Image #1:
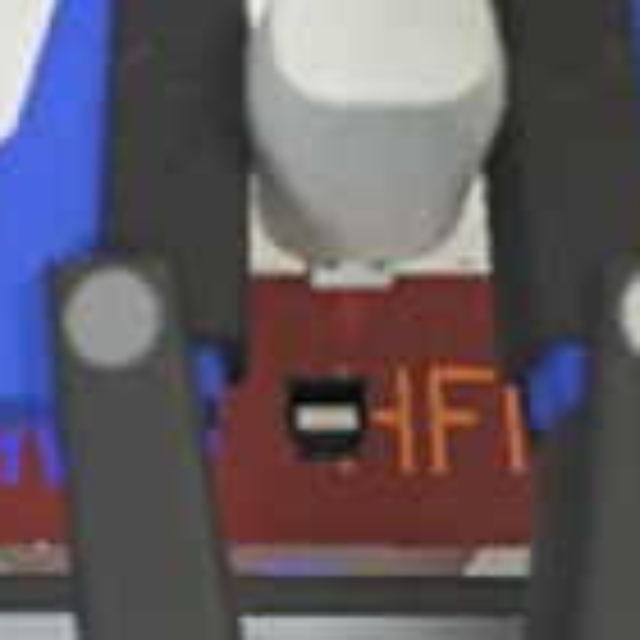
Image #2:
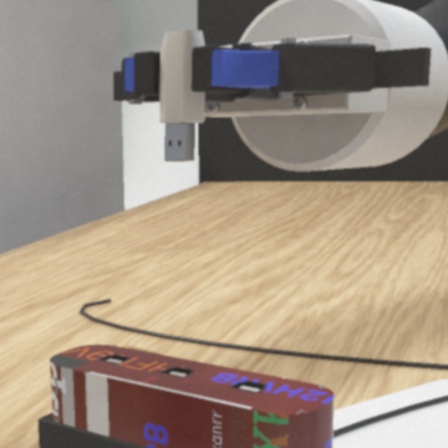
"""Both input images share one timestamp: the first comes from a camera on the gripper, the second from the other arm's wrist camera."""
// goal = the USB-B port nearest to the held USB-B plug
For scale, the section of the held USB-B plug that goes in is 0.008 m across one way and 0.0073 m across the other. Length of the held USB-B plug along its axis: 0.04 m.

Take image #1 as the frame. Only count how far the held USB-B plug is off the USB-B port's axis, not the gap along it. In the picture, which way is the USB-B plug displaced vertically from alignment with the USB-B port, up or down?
Down

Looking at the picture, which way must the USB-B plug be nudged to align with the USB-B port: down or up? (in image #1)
Up

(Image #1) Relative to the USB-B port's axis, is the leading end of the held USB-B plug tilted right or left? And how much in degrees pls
0 degrees

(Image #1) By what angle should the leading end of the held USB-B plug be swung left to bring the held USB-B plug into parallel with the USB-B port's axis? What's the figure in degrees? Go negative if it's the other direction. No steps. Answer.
0

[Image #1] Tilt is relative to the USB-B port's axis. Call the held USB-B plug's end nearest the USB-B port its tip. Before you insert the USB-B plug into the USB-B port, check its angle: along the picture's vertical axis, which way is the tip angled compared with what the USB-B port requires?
Up
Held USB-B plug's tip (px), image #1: [349, 236]
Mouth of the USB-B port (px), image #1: [327, 416]
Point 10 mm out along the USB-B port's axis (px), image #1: [330, 395]
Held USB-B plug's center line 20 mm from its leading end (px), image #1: [362, 149]
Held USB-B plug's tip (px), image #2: [181, 161]
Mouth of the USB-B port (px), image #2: [178, 371]
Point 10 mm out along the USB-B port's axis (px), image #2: [178, 343]
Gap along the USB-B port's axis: 70.2 mm
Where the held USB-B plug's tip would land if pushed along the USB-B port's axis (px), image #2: [183, 369]
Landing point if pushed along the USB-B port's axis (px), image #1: [326, 441]
